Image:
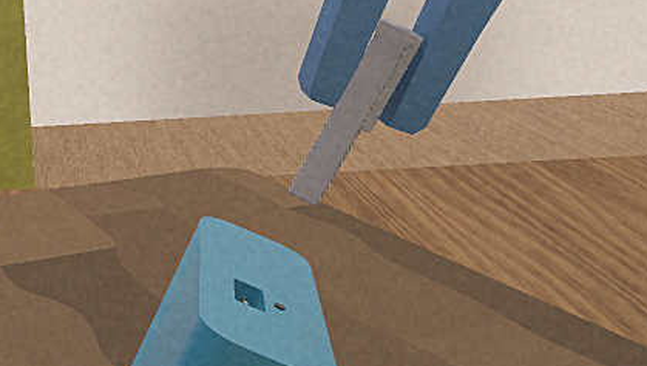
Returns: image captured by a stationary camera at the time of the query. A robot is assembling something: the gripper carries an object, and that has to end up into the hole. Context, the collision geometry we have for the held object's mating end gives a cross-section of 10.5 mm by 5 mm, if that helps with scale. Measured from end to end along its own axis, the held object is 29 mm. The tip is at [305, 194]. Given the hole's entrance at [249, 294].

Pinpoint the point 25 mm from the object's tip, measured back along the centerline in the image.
[386, 51]

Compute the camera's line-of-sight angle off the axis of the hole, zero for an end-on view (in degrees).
72.8°

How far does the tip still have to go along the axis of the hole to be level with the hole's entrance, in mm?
22 mm

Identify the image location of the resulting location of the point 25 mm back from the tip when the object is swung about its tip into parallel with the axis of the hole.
[379, 48]

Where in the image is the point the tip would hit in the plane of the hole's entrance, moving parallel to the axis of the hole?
[247, 309]

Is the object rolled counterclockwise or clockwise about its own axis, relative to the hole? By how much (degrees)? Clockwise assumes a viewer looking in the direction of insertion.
clockwise, 13.5°

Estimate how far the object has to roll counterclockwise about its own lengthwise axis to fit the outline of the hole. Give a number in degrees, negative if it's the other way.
13.5

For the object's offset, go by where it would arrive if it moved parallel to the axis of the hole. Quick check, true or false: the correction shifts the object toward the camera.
False

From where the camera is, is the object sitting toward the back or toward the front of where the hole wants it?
front

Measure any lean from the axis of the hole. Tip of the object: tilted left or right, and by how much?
Left by 2.5°

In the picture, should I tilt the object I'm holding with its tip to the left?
No

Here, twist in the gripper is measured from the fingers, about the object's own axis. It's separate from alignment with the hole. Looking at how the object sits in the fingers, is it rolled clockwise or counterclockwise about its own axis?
clockwise
